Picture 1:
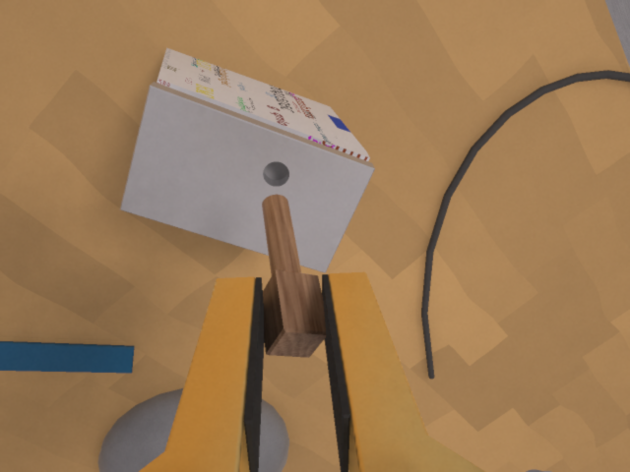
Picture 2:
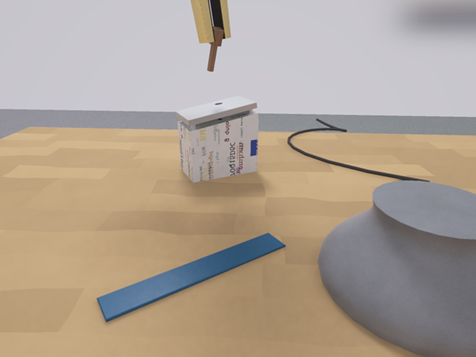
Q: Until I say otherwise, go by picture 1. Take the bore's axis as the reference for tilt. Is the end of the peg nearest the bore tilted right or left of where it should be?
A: left
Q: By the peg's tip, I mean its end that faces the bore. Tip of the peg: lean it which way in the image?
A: Right
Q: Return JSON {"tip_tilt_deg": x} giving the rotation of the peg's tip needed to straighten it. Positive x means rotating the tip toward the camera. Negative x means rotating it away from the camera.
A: {"tip_tilt_deg": -20}
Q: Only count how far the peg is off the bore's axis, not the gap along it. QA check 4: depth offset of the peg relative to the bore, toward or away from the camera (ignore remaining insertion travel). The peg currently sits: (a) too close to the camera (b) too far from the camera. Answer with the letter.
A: a
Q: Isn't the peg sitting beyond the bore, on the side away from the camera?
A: No
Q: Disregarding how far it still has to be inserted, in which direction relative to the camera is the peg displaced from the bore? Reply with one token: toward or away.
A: toward
